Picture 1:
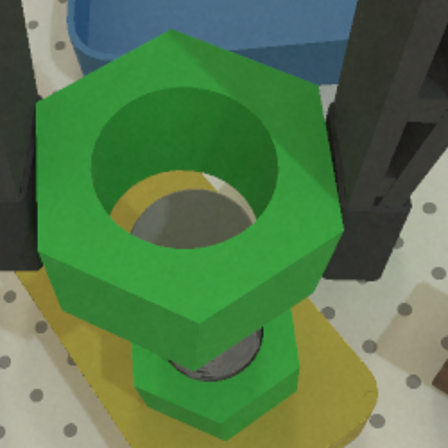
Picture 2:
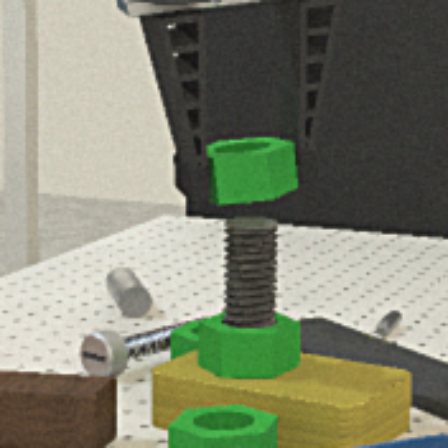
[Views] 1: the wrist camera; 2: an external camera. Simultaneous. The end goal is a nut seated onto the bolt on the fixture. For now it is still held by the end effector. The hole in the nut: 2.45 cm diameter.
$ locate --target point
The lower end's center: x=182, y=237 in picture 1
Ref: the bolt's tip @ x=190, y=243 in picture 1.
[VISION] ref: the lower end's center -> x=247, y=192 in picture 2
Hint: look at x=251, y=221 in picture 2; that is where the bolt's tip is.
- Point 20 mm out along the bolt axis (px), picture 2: x=252, y=176
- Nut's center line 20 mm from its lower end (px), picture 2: x=242, y=148
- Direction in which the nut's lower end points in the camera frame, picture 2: [0.07, 0.97, 0.23]
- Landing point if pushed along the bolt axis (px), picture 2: x=246, y=219
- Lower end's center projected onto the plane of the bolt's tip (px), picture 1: x=190, y=269
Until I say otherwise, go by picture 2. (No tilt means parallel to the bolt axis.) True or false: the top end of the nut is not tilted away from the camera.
True
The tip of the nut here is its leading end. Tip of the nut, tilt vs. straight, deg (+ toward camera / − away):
-3°
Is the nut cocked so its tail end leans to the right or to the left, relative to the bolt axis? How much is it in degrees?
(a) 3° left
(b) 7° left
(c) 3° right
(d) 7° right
b
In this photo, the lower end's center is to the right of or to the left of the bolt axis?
Left
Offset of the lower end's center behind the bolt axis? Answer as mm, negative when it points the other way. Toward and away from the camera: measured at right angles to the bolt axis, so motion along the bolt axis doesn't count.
5
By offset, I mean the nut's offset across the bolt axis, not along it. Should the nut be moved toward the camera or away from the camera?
toward the camera
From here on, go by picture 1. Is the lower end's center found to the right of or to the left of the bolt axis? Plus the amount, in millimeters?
Left, 1 mm
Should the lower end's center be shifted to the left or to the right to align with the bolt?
Right
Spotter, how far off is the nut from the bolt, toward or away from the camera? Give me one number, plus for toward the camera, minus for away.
+5 mm
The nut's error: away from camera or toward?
Toward the camera.
